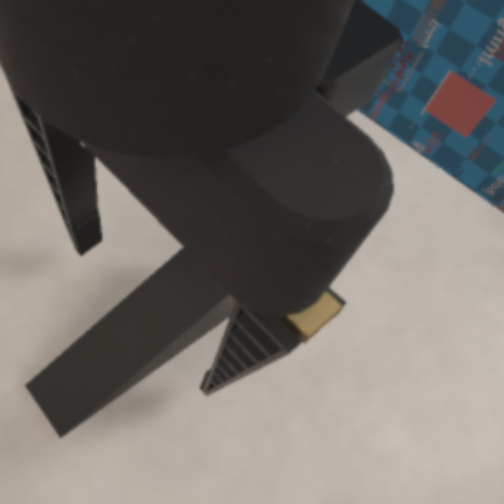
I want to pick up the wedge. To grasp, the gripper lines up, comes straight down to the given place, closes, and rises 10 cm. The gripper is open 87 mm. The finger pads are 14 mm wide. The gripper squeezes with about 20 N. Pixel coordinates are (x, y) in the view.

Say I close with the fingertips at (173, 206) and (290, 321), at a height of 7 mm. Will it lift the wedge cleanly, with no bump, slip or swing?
No
